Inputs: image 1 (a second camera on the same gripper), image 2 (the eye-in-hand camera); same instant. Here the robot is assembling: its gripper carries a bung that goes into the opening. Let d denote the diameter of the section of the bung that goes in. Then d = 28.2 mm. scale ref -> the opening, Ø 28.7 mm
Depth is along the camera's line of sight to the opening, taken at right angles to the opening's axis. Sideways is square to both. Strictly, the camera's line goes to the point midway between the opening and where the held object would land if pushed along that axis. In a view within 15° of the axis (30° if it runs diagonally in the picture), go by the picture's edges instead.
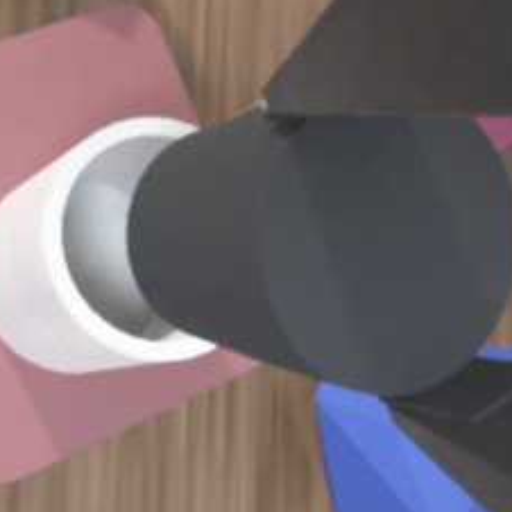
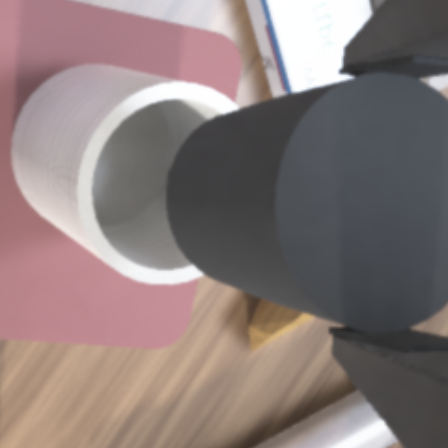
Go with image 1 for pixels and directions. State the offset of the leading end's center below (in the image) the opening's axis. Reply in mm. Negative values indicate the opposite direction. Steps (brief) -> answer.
Leading end at [222, 234], opening at [161, 237]
Gap along the axis ≈ 20.9 mm
Pushed straight in, it lands at [158, 257]
Its miss has a component of 17.4 px toward the bottom of the picture
Scale that way ≈ 7.36 px/mm
Offset = 17.4 / 7.36 = 2.4 mm
Answer: 2.4
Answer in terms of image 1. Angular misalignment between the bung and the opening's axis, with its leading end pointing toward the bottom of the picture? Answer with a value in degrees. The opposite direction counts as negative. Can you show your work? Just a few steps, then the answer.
Leading end at [222, 234]
30 mm back along its center line: [375, 238]
If it were straight, that would be at [352, 188]
The difference has a component of 55.8 px toward the bottom of the picture
At about 10.33 px/mm, that's 55.8 / 10.33 = 5.4 mm
Its back end leans asin(5.4 / 30) = 10° that way, so its leading end points toward the top of the picture
Answer: -10
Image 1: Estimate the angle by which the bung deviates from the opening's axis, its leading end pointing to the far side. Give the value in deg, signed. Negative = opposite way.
-1
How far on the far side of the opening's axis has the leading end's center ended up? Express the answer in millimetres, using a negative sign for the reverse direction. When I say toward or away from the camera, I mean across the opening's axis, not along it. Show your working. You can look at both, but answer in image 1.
Image 1: leading end at [222, 234], opening at [161, 237]
Image 2: leading end at [246, 198], opening at [174, 185]
Let g be the gap along the axis, d the offset away from image 1's camera, and s the offset downward in image 1
s ≈ 2.4 mm
In image 1 it looks 7.0 mm out along the axis: 0.4 g + 0.92 d - 0.02 s = 7.0
In image 2 it looks 10.2 mm out along the axis: 0.45 g - 0.87 d - 0.2 s = 10.2
Solving: g = 20.9 mm, d = -1.4 mm
Answer: -1.4
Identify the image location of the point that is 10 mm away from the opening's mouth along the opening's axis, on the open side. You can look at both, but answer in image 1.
[190, 226]
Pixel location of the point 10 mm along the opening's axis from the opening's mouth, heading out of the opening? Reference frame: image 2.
[201, 197]
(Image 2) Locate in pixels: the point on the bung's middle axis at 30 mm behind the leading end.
[370, 202]
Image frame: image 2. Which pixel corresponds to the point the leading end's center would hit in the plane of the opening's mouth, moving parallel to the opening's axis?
[185, 173]
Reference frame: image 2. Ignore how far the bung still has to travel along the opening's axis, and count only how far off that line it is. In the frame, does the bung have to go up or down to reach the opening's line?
It has to go down in the frame.
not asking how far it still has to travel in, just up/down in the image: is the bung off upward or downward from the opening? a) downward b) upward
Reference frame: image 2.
b
